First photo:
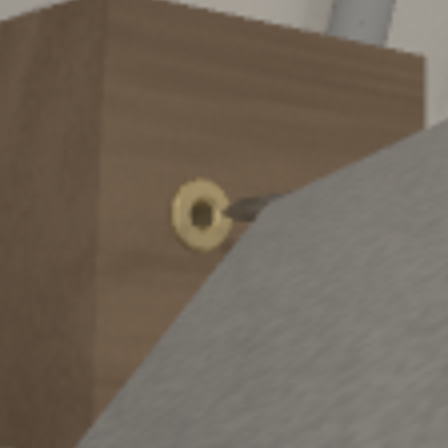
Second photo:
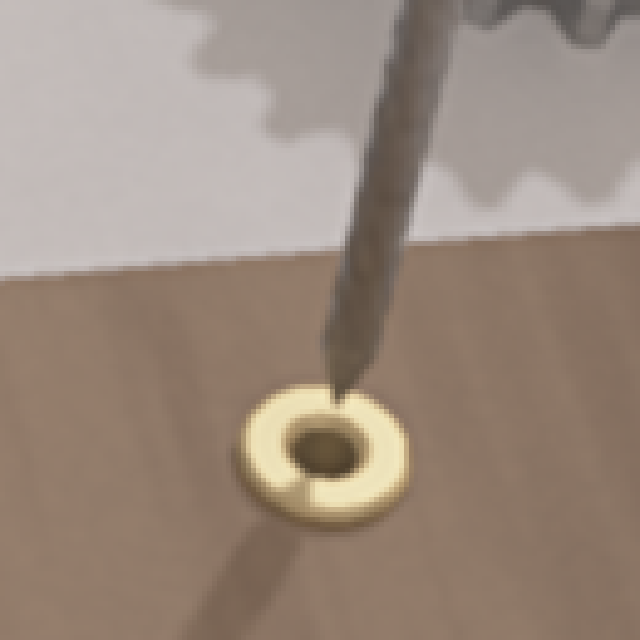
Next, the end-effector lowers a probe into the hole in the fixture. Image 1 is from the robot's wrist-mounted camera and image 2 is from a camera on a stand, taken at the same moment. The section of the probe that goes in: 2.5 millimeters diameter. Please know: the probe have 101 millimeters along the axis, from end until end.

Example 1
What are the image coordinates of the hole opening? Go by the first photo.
[205, 214]

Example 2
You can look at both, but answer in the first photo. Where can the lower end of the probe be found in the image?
[221, 213]

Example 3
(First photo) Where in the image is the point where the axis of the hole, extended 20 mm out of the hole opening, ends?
[327, 200]

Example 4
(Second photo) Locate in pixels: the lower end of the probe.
[336, 404]

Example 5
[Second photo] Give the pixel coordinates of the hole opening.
[326, 446]

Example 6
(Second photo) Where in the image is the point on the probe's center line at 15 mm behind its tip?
[391, 170]

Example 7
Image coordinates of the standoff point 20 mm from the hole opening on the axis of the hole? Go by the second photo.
[400, 134]

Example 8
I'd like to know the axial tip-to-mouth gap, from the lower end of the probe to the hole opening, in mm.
2.9

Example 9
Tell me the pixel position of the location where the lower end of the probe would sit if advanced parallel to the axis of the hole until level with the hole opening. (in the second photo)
[326, 446]

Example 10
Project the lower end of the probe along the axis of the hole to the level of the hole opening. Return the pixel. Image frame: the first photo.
[205, 214]

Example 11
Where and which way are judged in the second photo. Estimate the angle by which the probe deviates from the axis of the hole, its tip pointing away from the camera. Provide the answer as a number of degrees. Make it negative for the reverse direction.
0
